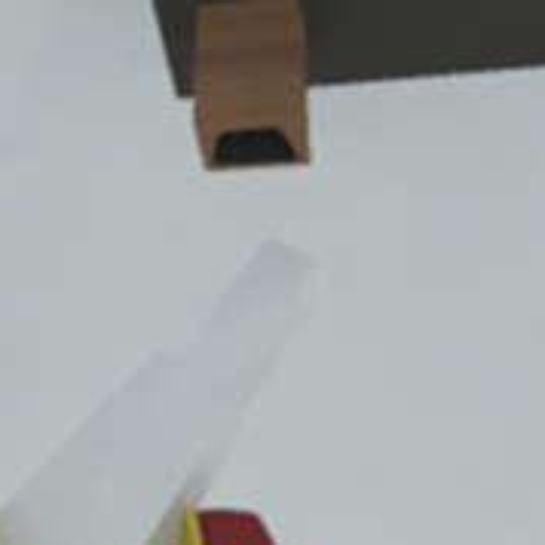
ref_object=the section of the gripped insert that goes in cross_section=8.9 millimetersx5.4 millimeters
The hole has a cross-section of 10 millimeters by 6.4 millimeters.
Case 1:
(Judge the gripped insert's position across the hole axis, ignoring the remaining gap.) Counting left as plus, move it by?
4.5 mm
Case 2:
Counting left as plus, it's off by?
-4.5 mm
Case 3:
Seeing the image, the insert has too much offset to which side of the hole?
The right
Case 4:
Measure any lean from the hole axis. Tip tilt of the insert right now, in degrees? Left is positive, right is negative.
-33°
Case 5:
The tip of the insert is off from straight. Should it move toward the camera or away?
away
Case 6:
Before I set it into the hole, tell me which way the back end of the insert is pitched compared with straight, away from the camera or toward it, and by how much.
Away from the camera by 4°
